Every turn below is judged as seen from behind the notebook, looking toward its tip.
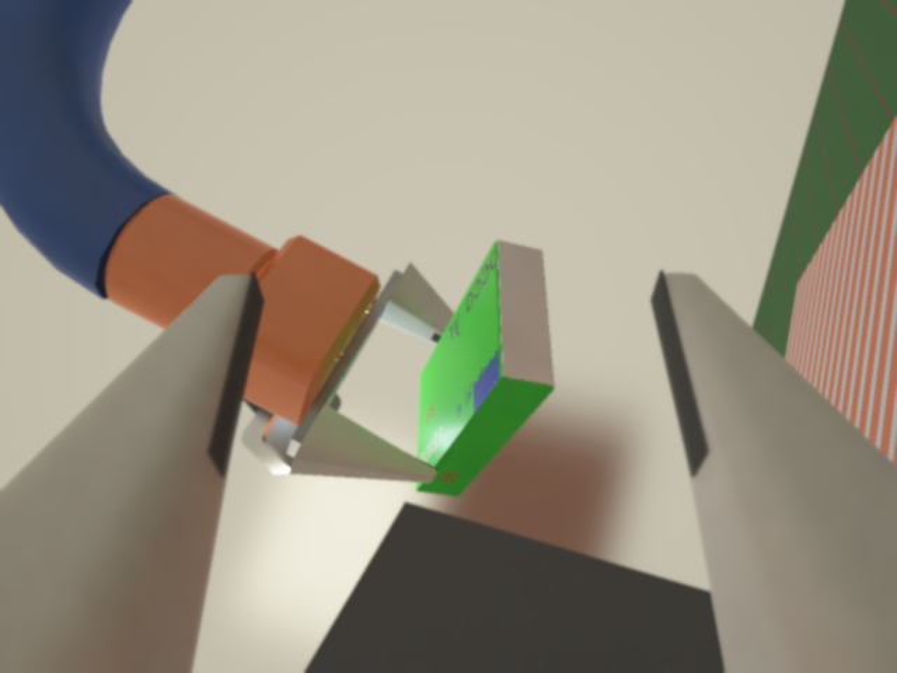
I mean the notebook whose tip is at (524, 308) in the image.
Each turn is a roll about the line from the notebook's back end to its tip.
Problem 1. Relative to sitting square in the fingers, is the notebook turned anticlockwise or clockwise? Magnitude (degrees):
20.8° clockwise
